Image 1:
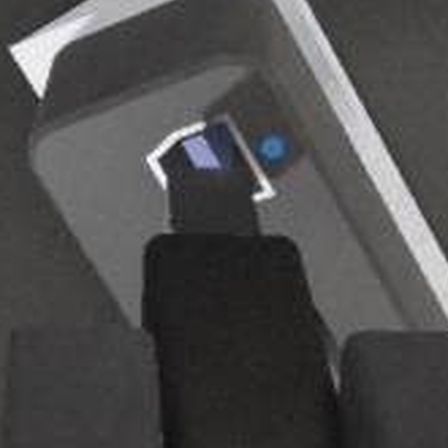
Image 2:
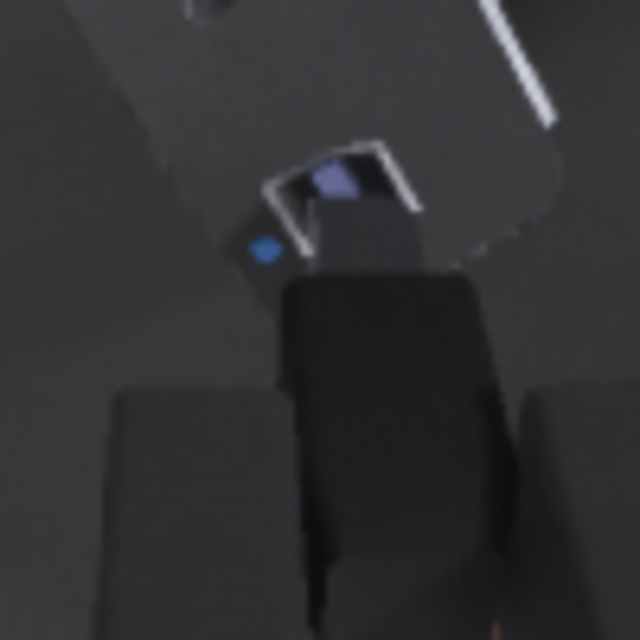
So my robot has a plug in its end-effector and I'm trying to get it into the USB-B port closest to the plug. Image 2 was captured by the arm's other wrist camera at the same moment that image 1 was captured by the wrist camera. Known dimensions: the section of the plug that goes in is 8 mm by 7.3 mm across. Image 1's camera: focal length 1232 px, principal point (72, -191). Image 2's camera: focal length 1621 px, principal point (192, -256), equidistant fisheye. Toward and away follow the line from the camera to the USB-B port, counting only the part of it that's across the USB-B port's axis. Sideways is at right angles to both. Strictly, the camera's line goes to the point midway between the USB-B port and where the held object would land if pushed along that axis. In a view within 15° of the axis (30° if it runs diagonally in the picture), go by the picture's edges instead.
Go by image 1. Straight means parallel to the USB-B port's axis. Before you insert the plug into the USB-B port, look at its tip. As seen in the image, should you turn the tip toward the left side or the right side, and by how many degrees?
The right side, 7 degrees
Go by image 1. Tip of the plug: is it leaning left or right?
Left.
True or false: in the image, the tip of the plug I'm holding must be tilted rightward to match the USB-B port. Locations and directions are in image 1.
True
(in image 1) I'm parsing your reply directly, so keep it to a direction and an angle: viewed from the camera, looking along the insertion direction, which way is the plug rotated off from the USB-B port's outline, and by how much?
clockwise 29°
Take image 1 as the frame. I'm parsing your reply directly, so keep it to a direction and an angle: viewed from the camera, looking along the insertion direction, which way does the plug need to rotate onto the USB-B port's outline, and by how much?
counterclockwise 29°
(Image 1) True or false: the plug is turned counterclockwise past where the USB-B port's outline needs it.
False
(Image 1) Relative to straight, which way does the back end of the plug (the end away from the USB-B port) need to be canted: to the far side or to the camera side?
Far side
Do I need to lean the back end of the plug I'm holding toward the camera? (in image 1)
No.
